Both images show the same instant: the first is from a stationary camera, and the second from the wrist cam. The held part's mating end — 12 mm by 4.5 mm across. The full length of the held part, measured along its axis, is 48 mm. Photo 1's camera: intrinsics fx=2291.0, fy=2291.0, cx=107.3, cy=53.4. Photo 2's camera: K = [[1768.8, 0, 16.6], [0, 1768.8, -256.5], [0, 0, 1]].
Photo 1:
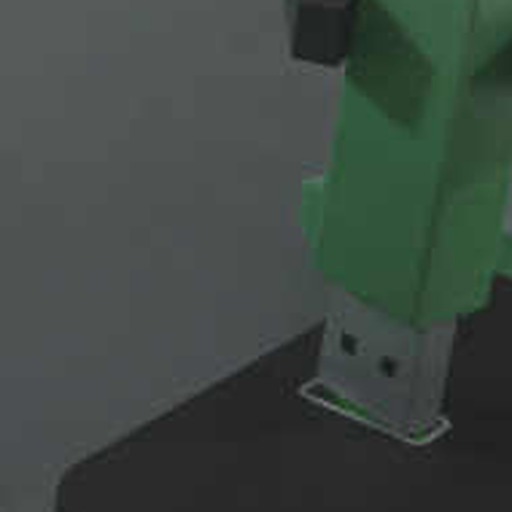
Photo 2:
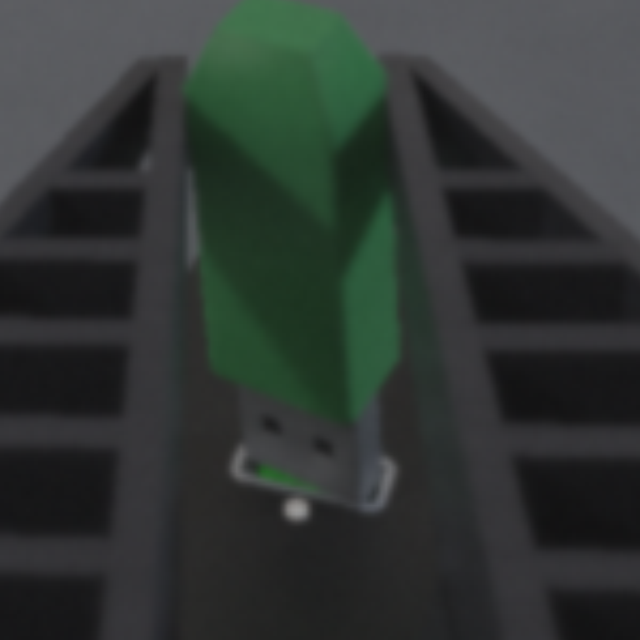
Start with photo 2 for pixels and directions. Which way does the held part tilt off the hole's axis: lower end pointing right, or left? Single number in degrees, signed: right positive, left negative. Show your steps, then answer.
Lower end at (312,466)
30 mm back along its center line: (292,201)
If it were straight, that would be at (301,189)
The difference has a component of 9.1 px left
At about 11.84 px/mm, that's 9.1 / 11.84 = 0.8 mm
Its top leans asin(0.8 / 30) = 2° that way, so its lower end points right
Answer: 2
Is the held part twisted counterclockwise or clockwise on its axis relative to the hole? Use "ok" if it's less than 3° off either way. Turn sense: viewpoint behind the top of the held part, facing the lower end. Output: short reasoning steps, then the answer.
Across its lower end, its midline runs from (255,442) to (372,492)
Matched to the hole, that would run from (249,452) to (377,481)
So it's rolled about 13° clockwise
Answer: Clockwise
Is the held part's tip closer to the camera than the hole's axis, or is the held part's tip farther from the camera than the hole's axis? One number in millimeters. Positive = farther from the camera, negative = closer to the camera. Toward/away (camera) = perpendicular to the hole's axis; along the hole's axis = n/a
0.0
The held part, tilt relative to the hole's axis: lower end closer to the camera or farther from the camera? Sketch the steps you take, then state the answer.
Lower end at (312,466)
30 mm back along its center line: (292,201)
If it were straight, that would be at (301,189)
The difference has a component of 10.9 px closer to the camera
At about 6.94 px/mm, that's 10.9 / 6.94 = 1.6 mm
Its top leans asin(1.6 / 30) = 3° that way, so its lower end points farther from the camera
Answer: Farther
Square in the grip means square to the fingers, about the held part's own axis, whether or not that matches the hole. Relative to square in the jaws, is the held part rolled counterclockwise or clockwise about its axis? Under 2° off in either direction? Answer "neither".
Clockwise
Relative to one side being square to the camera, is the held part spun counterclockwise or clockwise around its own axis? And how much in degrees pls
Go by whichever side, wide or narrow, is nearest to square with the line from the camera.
Clockwise, 31°
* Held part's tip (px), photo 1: (374,404)
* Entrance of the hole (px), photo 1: (374,407)
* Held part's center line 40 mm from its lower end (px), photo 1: (451,4)
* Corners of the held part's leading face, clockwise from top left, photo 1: (313,382), (346,373), (436,427), (404,437)
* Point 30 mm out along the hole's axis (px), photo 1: (418,115)
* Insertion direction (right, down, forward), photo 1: [-0.09, 0.93, 0.35]
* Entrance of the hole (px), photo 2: (312,469)
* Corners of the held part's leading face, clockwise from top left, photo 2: (267,426), (383,475), (361,509), (243,458)
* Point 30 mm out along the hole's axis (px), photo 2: (301,192)
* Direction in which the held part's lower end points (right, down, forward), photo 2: [0.12, 0.91, 0.39]
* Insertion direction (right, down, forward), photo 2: [0.09, 0.93, 0.35]
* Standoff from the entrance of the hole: 0.3 mm
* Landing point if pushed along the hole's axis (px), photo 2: (312,469)
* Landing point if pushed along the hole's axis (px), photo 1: (374,407)
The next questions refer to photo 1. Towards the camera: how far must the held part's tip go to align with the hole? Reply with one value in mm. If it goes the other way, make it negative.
0.0
